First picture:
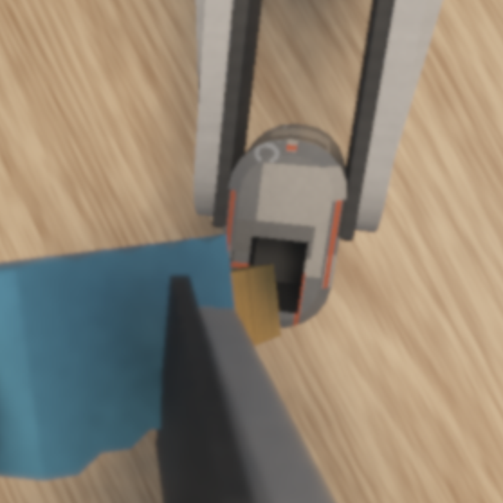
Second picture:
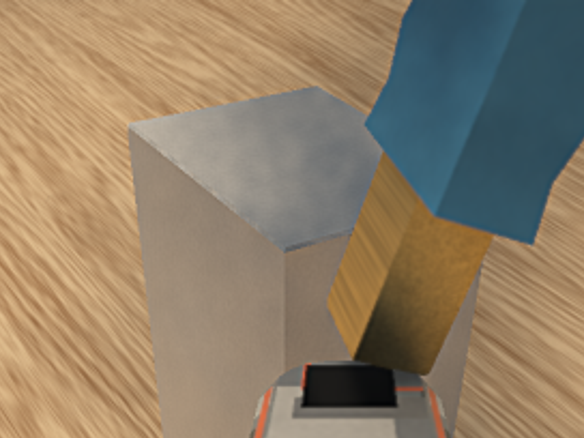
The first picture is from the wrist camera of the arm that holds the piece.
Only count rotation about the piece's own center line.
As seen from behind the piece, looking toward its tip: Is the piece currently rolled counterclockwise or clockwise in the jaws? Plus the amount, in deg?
11.2 degrees counterclockwise
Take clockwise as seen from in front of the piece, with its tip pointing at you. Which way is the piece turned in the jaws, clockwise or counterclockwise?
Clockwise
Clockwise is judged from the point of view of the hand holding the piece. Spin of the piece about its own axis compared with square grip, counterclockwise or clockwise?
Counterclockwise
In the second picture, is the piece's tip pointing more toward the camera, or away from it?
Away
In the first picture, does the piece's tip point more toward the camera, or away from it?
Away
